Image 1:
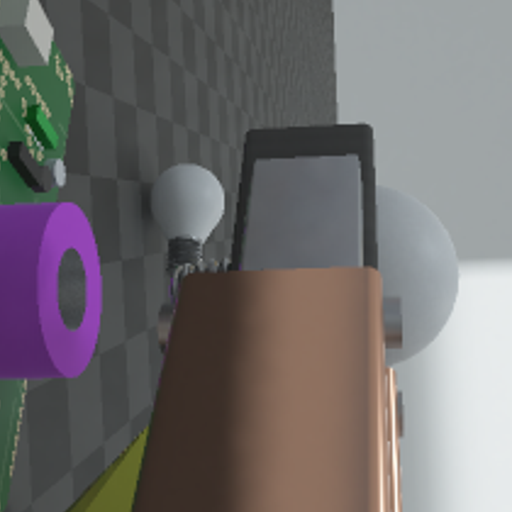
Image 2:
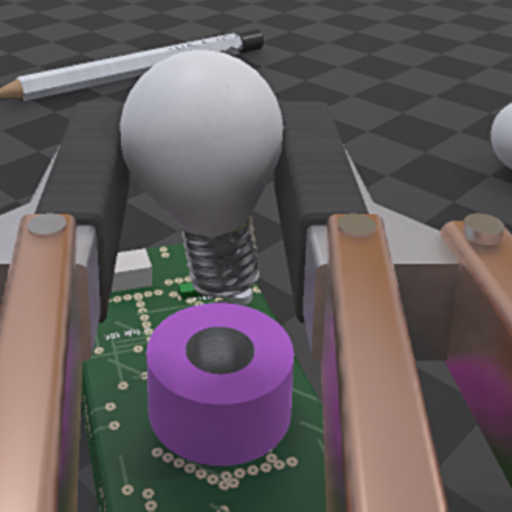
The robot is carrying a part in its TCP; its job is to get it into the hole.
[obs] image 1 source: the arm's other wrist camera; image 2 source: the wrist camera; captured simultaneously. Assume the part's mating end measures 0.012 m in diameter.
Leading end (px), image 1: [183, 304]
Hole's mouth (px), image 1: [72, 289]
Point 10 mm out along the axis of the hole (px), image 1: [137, 287]
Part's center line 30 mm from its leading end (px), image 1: [385, 273]
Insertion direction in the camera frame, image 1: [-0.99, 0.04, 0.09]
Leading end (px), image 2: [225, 278]
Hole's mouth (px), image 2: [220, 349]
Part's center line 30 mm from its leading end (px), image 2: [198, 115]
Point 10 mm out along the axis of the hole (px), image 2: [220, 302]
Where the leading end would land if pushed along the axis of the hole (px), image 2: [224, 361]
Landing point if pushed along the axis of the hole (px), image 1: [69, 308]

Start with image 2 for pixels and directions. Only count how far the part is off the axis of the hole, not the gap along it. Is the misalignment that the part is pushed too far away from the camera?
No

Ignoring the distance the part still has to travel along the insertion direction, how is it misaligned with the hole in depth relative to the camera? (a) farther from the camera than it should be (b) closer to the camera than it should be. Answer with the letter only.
b

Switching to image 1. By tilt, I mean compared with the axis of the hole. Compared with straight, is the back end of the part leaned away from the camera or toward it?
Toward the camera
